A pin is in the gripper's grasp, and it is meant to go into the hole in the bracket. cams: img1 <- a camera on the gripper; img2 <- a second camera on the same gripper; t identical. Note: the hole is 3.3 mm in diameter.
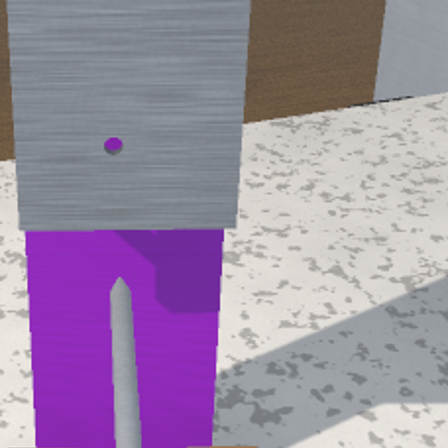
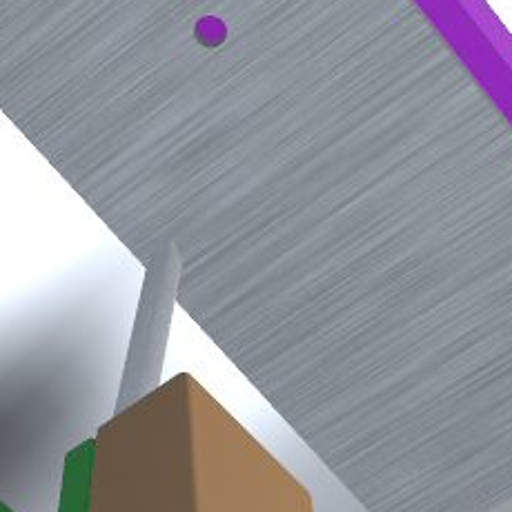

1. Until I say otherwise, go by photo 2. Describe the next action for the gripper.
It's lined up and straight, so push it straight in.
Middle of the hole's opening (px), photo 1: x=113, y=146
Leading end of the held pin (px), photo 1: x=119, y=277
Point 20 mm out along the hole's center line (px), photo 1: x=116, y=197
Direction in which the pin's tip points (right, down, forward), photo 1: [-0.02, -0.46, 0.89]
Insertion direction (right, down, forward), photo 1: [-0.02, -0.46, 0.89]
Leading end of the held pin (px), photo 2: x=169, y=239
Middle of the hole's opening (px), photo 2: x=210, y=31
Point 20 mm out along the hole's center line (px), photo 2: x=193, y=114
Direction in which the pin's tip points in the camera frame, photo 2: [0.10, -0.54, 0.83]
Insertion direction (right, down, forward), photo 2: [0.10, -0.54, 0.83]
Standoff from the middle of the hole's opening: 44 mm
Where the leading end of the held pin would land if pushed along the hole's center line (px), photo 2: x=212, y=31
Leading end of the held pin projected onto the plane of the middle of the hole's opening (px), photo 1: x=112, y=145
